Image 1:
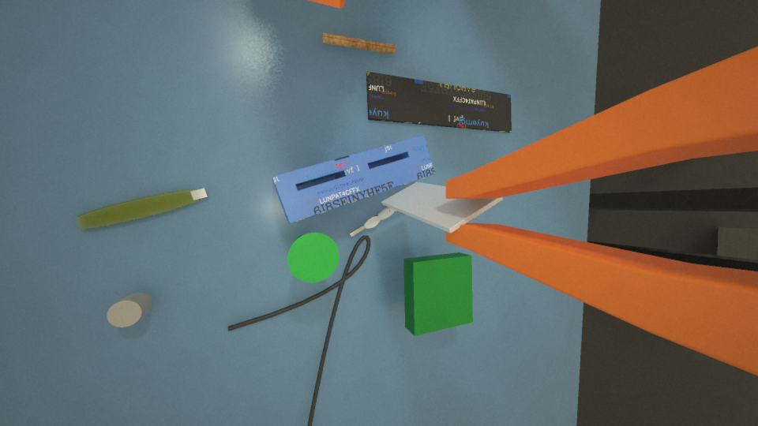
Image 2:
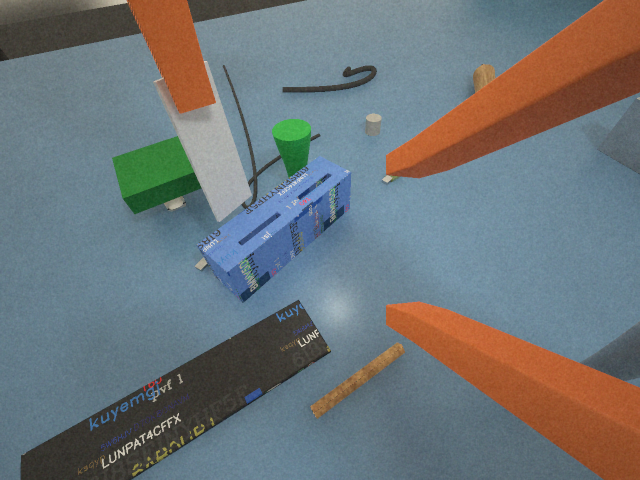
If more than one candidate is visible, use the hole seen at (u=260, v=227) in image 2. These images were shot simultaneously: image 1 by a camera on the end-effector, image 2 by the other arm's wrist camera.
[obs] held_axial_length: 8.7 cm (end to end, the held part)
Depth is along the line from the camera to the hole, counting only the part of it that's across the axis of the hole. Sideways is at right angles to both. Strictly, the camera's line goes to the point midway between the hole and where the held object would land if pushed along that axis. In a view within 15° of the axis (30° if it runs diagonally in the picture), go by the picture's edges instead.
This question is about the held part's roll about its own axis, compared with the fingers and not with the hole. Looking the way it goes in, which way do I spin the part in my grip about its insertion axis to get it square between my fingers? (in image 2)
Clockwise
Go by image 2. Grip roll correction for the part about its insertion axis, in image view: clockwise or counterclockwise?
clockwise
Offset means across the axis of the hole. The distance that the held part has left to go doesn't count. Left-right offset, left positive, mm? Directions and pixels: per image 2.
11.2 mm
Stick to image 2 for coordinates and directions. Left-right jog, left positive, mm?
-11.2 mm
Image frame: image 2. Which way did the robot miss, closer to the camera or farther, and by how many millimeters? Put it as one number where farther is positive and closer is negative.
+23.4 mm
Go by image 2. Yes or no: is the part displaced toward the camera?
No
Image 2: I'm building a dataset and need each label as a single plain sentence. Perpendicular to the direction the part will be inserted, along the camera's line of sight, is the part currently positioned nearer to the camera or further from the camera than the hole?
It is positioned further from the camera.
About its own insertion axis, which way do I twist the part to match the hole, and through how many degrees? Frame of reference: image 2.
Clockwise, through 10 degrees.
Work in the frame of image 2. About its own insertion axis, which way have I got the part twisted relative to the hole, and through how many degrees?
Counterclockwise, through 10 degrees.
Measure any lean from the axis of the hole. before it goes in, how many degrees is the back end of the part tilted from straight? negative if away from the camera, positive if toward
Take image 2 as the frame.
-9°
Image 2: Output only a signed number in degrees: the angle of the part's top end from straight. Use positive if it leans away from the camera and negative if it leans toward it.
9
